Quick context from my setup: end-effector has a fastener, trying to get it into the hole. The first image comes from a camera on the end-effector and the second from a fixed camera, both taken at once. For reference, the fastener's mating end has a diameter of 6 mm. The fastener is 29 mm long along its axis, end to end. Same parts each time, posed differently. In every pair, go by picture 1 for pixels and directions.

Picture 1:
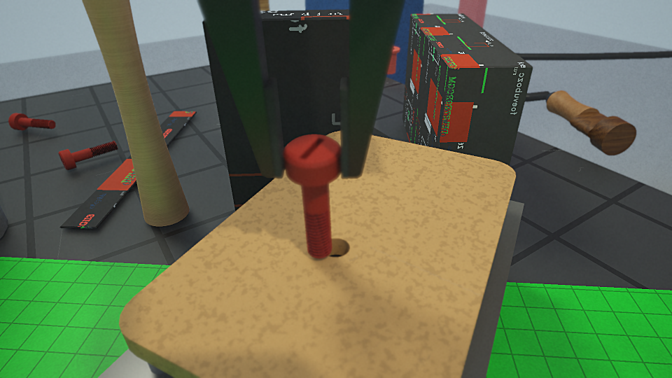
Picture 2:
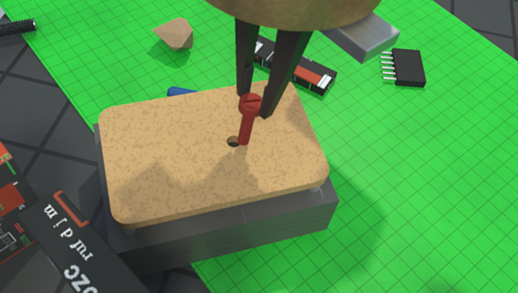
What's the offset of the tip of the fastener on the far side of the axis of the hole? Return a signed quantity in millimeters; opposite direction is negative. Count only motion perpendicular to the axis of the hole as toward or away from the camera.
-3

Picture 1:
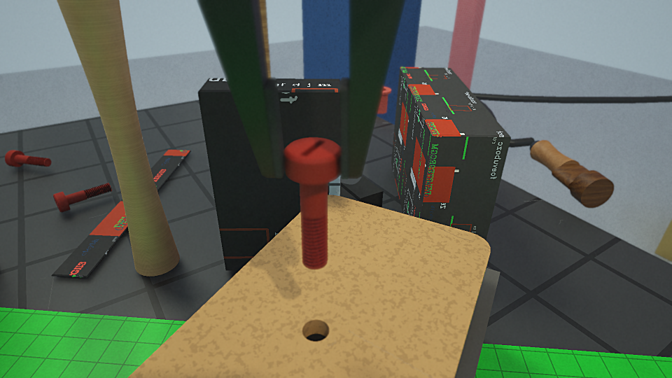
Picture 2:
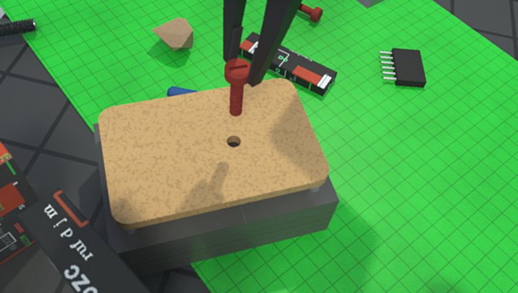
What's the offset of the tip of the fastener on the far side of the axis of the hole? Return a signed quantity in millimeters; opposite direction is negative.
0

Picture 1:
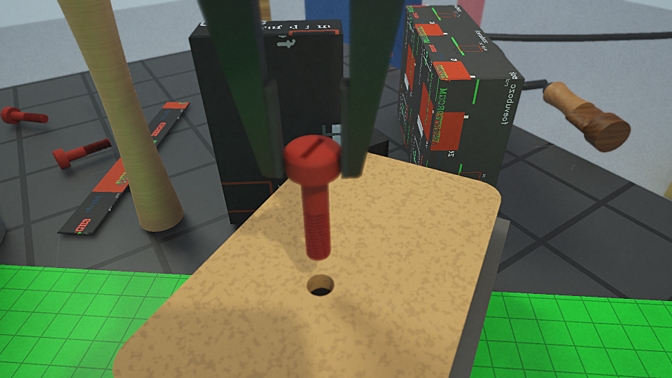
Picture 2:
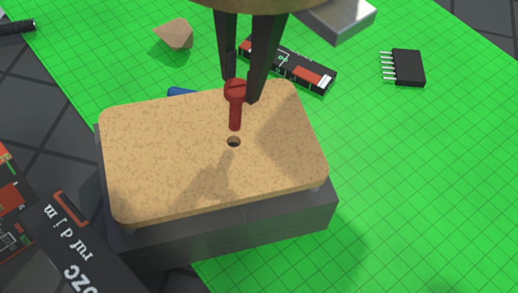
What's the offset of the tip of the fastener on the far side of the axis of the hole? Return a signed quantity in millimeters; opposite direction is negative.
0

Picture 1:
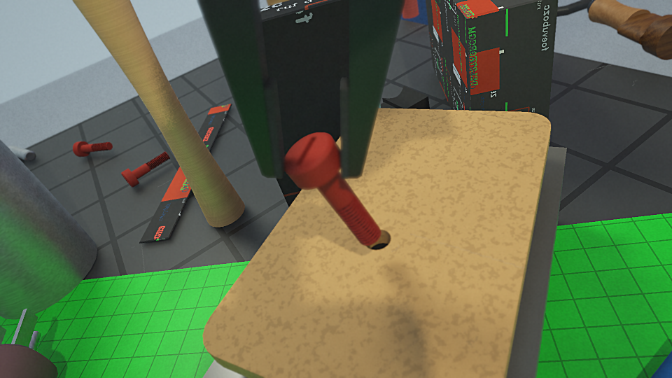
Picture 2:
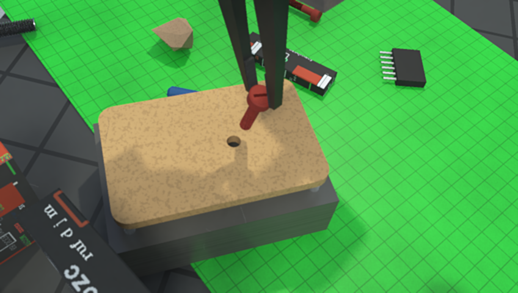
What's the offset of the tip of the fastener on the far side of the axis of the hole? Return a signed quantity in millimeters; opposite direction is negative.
-6
